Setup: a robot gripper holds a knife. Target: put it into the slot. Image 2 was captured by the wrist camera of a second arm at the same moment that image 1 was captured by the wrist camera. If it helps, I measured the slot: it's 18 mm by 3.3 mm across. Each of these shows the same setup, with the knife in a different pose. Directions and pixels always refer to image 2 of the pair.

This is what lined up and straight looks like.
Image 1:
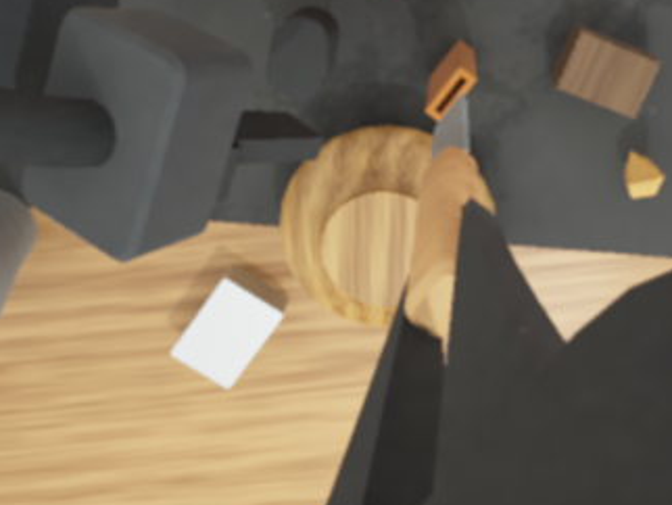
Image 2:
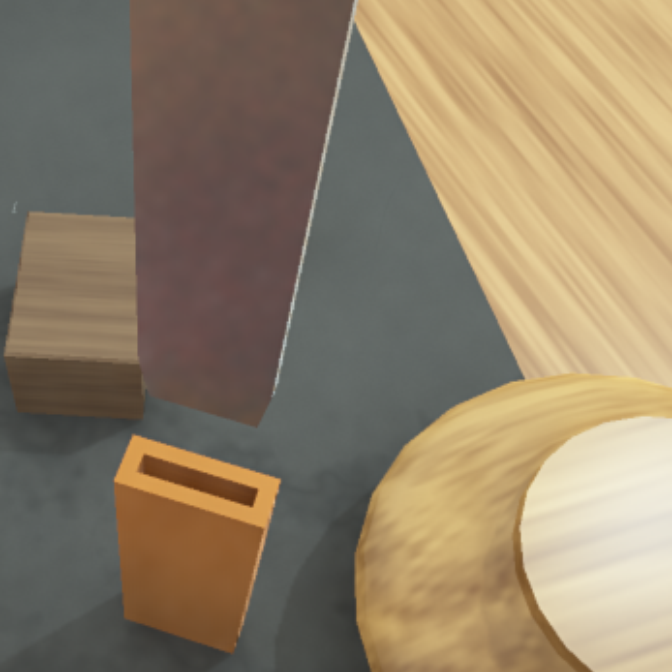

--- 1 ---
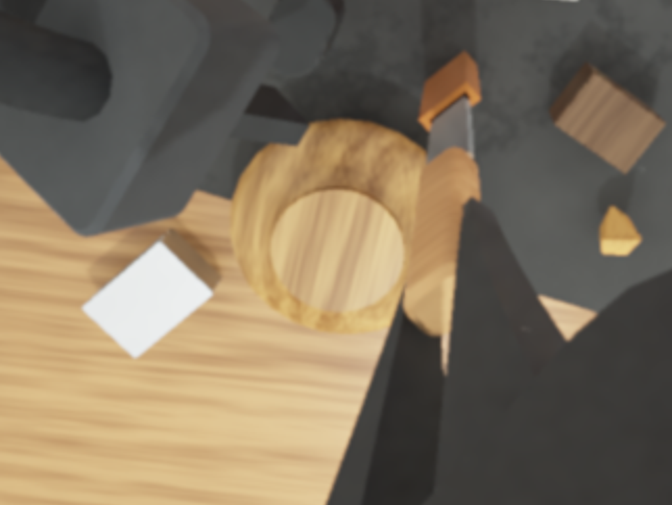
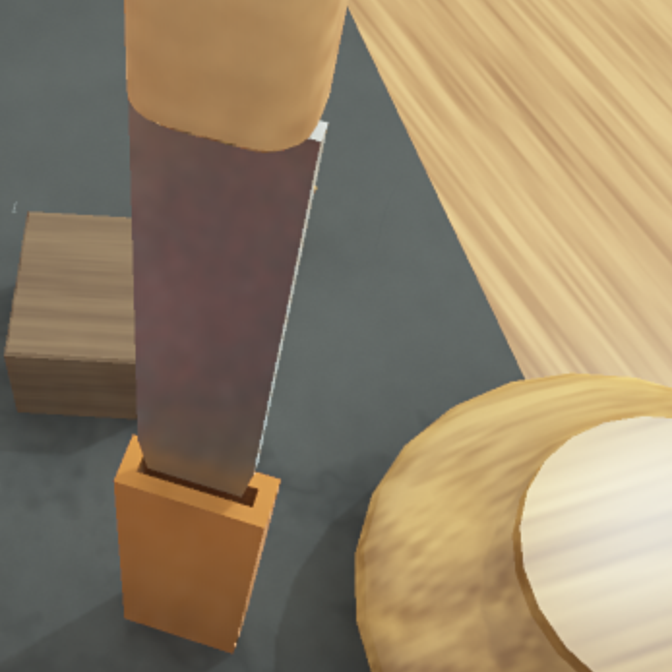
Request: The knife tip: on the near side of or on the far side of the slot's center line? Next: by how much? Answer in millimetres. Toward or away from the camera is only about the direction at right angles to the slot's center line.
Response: 0.1 mm to the far side
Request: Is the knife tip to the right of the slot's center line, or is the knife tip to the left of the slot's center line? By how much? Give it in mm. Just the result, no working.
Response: 0.3 mm left
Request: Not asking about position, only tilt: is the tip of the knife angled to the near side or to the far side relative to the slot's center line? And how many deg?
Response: 0°

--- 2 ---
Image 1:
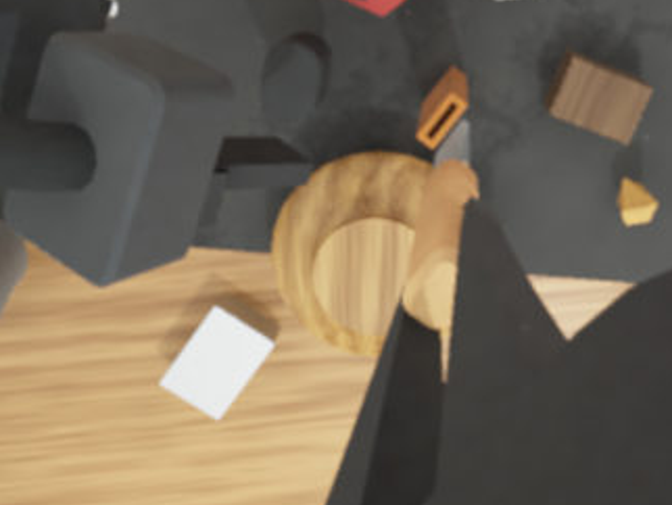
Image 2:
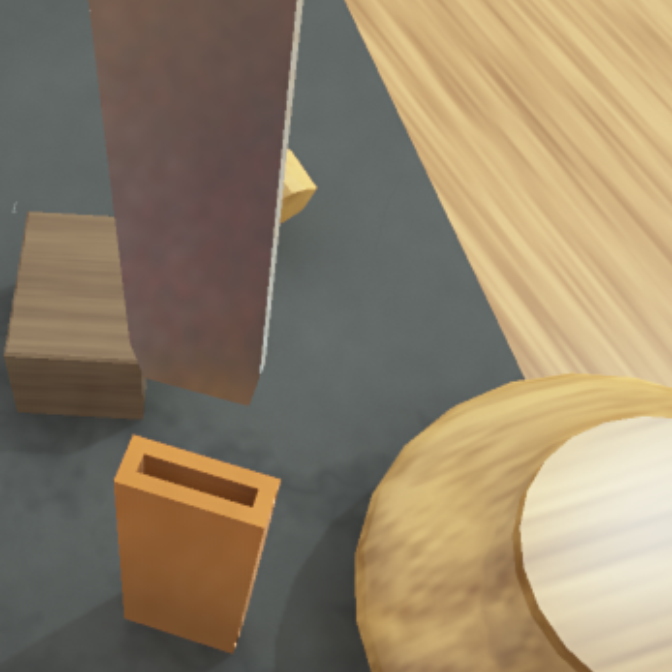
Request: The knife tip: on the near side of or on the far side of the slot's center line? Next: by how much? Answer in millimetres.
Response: 4.2 mm to the far side
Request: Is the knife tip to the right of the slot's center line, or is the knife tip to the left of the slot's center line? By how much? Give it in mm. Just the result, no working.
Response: 1.1 mm left
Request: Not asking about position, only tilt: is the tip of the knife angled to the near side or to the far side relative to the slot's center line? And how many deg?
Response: 2° to the far side
